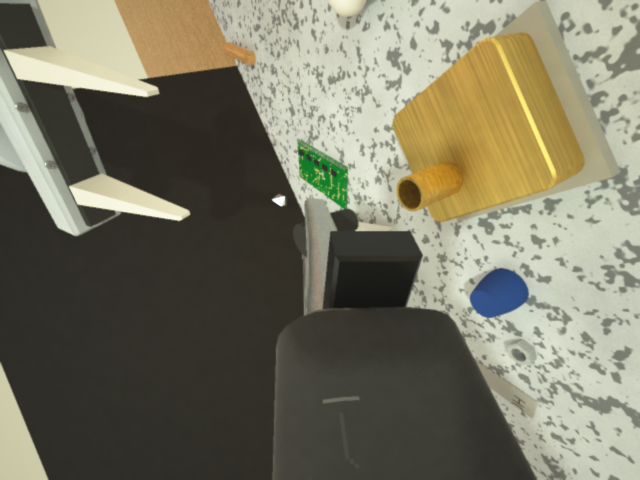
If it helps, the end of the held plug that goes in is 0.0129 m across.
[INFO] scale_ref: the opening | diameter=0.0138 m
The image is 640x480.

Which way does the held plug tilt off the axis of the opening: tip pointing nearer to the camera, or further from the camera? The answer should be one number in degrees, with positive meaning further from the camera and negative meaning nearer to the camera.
5
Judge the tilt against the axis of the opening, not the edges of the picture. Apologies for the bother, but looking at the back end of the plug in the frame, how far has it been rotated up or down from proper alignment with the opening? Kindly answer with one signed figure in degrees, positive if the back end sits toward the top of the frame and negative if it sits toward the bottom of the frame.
-2°
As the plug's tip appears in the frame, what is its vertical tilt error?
Tip tilted up
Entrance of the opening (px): (409, 194)
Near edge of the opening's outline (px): (419, 190)
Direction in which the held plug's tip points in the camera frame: [0.78, -0.38, 0.50]
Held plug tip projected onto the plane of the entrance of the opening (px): (409, 194)
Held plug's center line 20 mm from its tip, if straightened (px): (309, 236)
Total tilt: 5 degrees
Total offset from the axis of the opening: 0.2 mm
